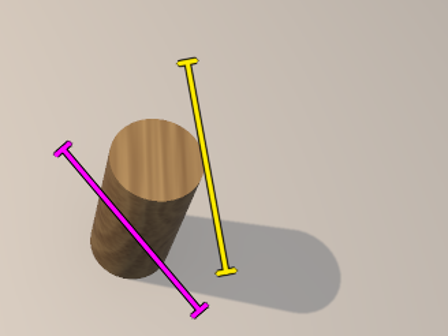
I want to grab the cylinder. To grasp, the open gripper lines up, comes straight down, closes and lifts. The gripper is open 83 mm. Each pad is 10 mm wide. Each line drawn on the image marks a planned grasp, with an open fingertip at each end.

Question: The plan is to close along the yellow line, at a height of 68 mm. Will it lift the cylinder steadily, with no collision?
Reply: No
